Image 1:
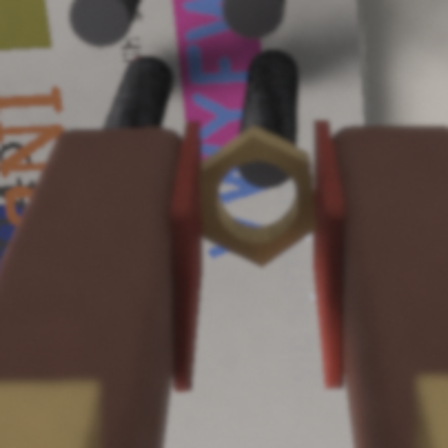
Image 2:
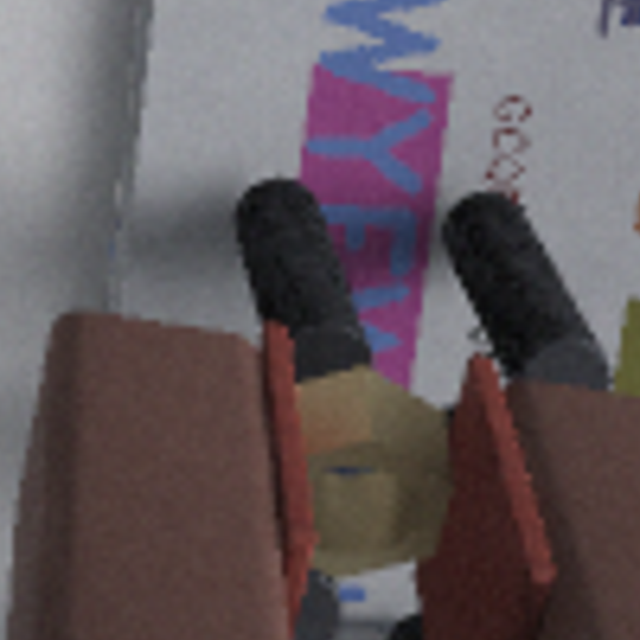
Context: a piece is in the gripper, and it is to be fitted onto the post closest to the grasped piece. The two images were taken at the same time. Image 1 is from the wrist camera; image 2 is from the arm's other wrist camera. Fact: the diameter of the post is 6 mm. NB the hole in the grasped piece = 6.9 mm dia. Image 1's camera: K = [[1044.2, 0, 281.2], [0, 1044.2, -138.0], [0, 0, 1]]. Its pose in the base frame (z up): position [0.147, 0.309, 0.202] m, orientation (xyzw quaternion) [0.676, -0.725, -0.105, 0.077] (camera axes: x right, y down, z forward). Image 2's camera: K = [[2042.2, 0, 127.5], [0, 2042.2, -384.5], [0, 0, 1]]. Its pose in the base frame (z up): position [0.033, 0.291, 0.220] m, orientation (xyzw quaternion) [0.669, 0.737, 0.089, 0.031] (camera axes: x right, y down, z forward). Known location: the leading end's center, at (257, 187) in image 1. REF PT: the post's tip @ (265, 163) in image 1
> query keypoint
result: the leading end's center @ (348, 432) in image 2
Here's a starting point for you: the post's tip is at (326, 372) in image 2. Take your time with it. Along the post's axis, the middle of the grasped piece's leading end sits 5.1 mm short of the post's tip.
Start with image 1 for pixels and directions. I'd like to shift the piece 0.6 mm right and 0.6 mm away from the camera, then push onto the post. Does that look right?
No. Swing the piece's back end 19 degrees away from the camera, pivoting on its leading end. Then make that move, and guide it straight on.
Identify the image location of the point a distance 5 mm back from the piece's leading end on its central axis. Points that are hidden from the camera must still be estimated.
(257, 201)
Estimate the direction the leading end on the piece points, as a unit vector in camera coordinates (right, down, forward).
[-0.02, 0.06, 1.00]
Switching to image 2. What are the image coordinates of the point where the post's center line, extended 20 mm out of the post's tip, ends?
(396, 595)
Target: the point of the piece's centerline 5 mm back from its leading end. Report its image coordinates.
(353, 509)
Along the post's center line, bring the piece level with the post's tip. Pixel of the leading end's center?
(332, 383)
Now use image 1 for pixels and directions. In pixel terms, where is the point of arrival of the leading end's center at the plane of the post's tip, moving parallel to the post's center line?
(260, 157)
